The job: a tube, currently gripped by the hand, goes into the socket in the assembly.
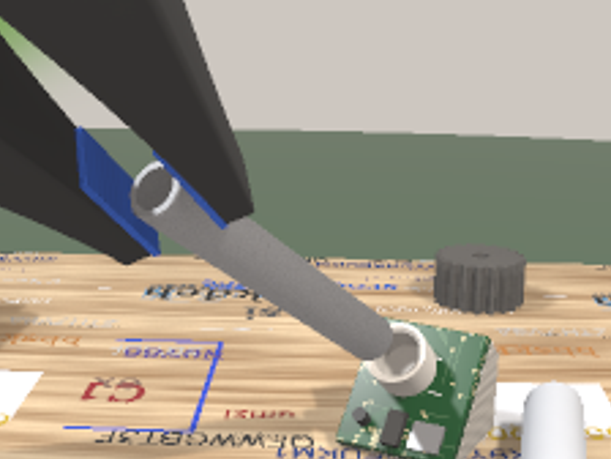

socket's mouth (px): (395,352)
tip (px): (370,338)
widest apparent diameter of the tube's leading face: 48 px
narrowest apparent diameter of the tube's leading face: 40 px
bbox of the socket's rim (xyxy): [372, 330, 418, 374]
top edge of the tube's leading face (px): (370,315)
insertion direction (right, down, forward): [0.27, 0.43, 0.86]
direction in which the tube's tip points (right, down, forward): [0.40, 0.34, 0.85]
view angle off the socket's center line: 28 degrees
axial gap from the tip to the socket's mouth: 8 mm
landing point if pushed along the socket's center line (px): (380,349)
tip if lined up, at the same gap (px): (386,340)
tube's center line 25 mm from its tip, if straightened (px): (340,300)

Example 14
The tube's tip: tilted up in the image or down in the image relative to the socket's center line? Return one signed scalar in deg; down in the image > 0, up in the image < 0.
-5

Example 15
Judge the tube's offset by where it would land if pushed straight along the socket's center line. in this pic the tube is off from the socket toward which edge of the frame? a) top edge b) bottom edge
a

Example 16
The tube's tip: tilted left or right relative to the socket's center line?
right
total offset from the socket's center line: 5 mm
